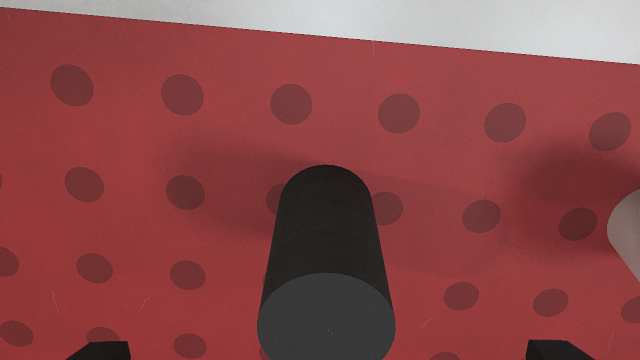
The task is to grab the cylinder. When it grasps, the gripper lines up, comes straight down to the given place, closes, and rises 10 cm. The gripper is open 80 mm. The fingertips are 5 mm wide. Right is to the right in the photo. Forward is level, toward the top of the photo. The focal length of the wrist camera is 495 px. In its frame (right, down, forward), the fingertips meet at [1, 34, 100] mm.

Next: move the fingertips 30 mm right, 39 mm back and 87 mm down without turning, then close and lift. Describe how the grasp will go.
A finger hits the cylinder on the way in.

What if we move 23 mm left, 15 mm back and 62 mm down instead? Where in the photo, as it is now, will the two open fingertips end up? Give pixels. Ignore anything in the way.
[134, 246] and [377, 244]

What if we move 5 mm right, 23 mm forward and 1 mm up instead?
[136, 256] and [578, 254]

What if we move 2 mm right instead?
[139, 349] and [537, 348]

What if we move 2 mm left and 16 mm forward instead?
[102, 285] and [528, 283]
